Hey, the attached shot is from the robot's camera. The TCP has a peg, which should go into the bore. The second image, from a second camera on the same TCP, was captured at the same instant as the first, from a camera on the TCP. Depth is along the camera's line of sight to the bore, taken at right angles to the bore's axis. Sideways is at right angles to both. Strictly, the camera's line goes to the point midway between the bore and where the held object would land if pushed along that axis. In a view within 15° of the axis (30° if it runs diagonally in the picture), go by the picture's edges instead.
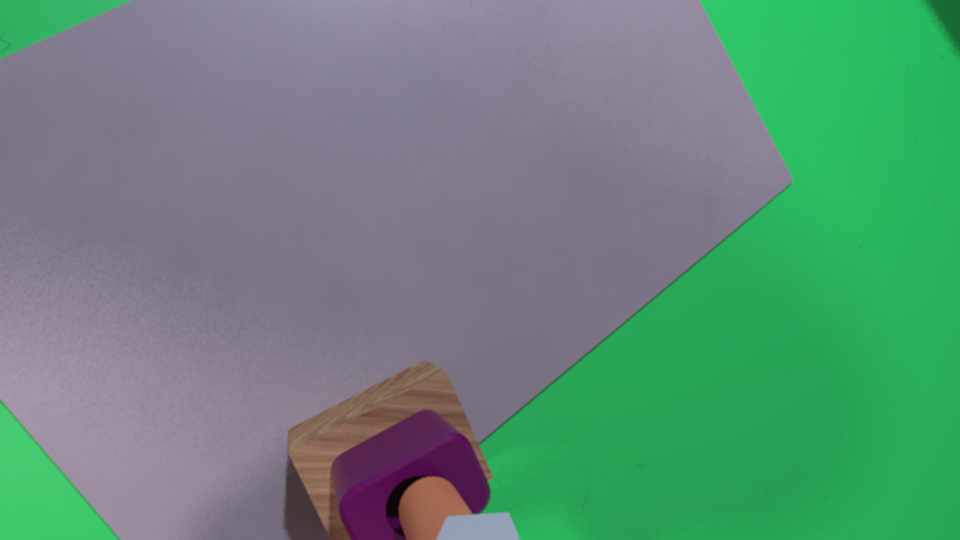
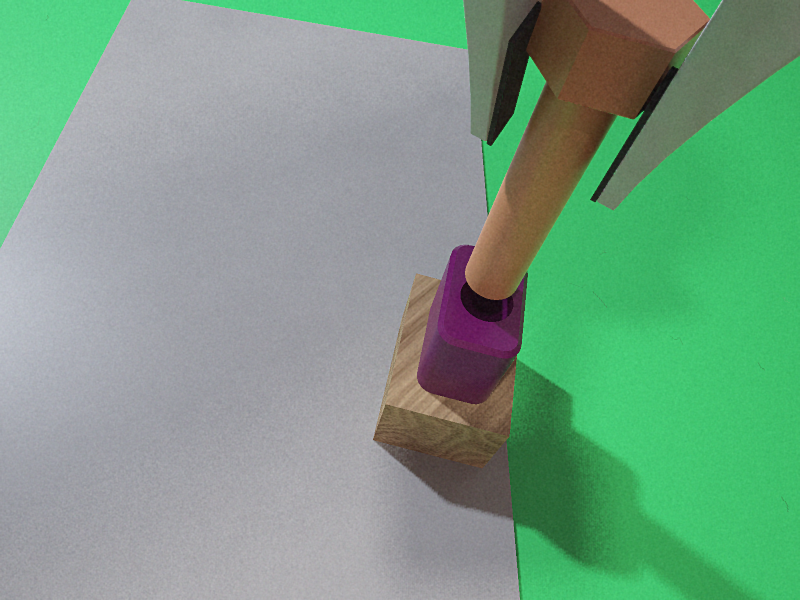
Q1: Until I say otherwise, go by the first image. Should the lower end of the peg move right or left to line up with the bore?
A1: Left
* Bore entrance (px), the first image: (415, 506)
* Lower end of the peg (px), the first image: (429, 508)
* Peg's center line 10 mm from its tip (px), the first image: (436, 520)
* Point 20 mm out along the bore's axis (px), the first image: (430, 531)
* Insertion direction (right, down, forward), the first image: [-0.33, 0.03, 0.94]
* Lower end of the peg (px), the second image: (491, 276)
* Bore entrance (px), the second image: (487, 298)
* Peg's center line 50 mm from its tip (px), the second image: (538, 183)
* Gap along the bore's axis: 9.1 mm
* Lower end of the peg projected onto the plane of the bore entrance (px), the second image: (484, 290)
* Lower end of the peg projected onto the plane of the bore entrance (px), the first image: (423, 498)
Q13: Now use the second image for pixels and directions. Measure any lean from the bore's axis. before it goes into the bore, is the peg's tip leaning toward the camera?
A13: no
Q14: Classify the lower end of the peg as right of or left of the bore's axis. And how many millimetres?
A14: Left, 2.1 mm
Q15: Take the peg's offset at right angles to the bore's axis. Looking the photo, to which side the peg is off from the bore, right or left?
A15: Left
